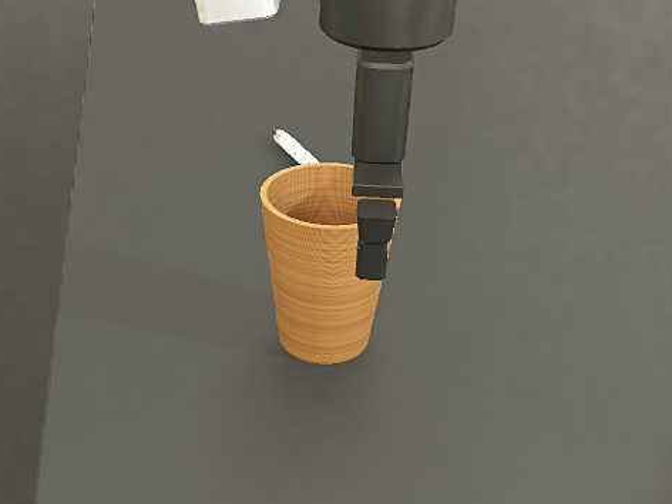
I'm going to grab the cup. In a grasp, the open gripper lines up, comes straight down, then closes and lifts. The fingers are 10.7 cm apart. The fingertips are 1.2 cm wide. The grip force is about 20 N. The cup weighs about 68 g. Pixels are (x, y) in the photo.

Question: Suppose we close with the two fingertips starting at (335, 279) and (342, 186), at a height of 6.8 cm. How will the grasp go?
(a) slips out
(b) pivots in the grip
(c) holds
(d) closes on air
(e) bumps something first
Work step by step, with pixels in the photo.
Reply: Way in: clear.
The fingers overlap it by 2.9 cm from their tips.
Width at the pads: 7.2 cm
Once gripped, the pads press on it about 5° from head-on.
Weight: about 68 g
Center of mass: (326, 271), 0.6 cm horizontally from the middle of where it's gripped
The pads can hold that.
Answer: c
